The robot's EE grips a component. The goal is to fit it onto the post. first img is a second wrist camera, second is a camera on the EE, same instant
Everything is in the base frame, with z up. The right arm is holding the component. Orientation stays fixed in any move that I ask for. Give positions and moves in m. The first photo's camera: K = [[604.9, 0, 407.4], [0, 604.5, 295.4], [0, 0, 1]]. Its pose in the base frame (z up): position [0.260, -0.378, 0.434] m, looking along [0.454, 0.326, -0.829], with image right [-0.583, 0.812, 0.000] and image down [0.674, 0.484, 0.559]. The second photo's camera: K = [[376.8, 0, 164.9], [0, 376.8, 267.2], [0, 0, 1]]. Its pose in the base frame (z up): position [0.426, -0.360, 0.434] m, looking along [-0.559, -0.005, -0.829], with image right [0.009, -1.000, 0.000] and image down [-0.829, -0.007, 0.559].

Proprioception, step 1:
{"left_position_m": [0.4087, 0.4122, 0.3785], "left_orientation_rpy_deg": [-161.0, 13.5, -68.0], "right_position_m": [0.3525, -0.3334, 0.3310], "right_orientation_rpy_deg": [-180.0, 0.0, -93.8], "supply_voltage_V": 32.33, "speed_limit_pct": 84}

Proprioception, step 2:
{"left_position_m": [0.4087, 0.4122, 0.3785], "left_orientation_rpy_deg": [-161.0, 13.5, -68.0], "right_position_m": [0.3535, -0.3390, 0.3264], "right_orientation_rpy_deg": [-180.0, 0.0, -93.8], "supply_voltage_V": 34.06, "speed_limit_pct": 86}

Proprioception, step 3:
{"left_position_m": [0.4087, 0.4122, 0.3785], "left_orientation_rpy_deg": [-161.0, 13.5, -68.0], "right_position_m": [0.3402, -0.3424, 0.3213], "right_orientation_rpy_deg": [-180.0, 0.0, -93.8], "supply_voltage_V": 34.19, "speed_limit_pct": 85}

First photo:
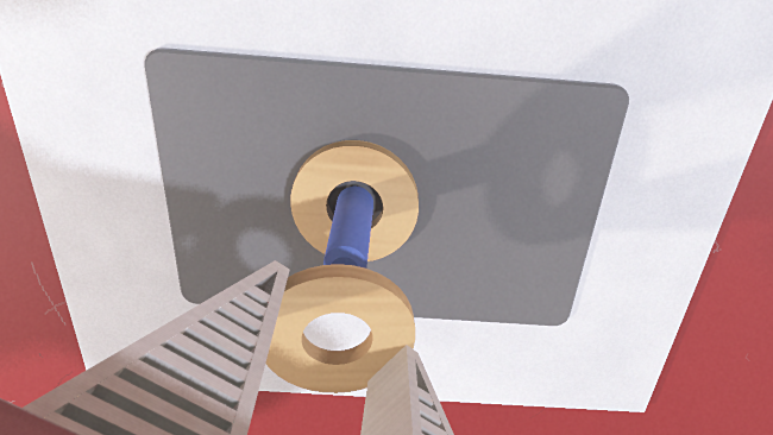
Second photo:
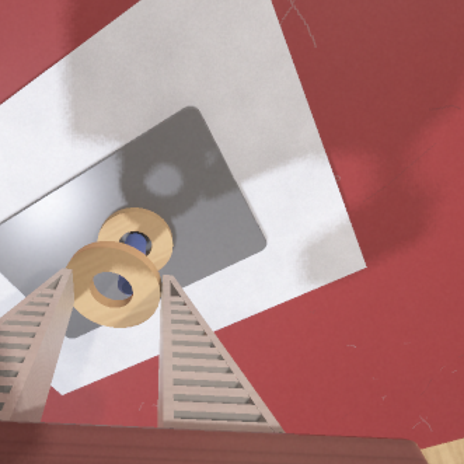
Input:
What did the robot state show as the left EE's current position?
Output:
[0.4087, 0.4122, 0.3785]

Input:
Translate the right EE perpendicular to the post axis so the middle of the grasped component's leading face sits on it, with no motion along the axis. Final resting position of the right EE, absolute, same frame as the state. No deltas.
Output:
[0.3309, -0.3471, 0.3213]

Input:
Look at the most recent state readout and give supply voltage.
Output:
34.19 V
